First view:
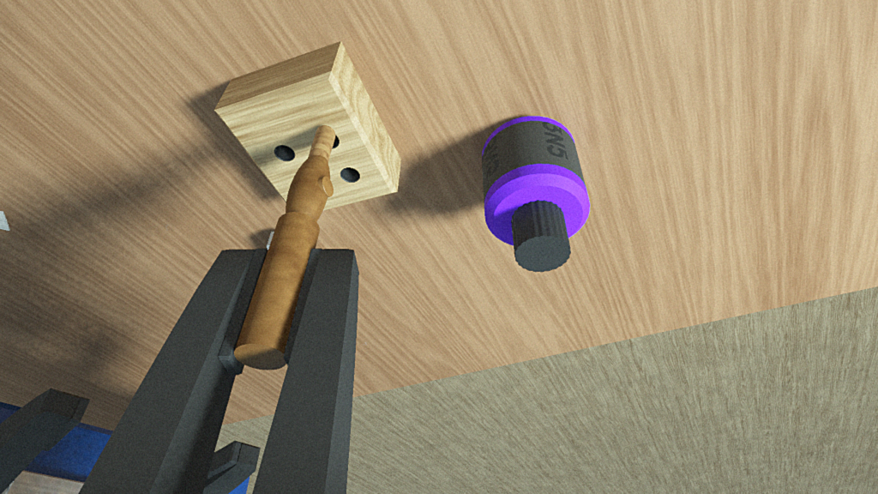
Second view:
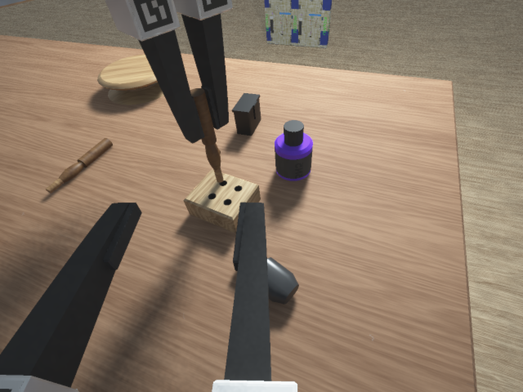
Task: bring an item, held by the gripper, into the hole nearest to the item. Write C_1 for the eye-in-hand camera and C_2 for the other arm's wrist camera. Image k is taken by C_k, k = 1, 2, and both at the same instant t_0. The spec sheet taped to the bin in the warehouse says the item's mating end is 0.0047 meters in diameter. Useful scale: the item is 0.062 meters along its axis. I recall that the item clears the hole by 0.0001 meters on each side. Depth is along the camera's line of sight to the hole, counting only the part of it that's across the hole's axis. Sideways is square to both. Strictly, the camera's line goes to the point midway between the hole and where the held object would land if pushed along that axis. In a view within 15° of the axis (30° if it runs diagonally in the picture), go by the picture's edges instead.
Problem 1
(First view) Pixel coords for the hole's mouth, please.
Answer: (328, 140)
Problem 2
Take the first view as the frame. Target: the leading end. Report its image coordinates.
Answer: (326, 132)
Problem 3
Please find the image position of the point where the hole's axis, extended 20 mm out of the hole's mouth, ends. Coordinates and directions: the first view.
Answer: (313, 194)
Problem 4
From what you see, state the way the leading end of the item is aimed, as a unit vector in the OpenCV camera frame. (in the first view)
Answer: [0.03, -0.74, 0.67]
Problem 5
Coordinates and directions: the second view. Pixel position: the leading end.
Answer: (220, 180)
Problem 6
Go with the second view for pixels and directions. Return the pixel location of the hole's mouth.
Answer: (223, 183)
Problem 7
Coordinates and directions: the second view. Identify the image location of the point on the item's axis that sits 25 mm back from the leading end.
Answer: (212, 150)
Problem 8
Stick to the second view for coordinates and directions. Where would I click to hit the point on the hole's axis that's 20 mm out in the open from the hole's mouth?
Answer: (217, 160)
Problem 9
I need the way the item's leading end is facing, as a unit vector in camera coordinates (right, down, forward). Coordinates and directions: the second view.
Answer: [0.06, 0.65, 0.76]
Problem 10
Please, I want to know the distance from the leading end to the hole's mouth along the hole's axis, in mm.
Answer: 1
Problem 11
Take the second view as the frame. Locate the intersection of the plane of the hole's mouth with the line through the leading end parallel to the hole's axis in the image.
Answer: (220, 181)
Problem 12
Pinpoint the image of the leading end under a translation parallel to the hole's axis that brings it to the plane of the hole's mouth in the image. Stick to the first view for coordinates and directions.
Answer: (326, 130)
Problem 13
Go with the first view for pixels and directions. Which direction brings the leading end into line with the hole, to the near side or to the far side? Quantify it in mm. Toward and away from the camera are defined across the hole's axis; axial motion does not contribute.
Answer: 3 mm to the far side
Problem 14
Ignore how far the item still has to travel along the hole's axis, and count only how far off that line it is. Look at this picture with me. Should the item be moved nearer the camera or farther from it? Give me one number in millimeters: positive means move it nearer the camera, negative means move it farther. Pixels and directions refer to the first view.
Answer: -3 mm
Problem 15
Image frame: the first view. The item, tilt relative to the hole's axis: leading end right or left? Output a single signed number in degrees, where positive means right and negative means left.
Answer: 0
